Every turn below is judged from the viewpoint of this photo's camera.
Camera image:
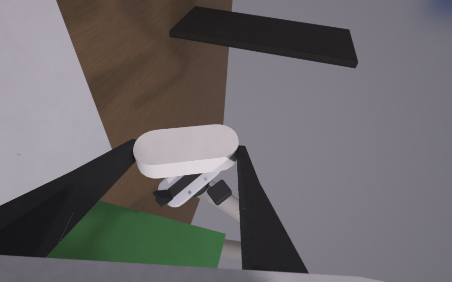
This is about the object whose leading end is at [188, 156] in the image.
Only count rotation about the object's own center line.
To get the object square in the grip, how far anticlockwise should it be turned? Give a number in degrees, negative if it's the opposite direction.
-12
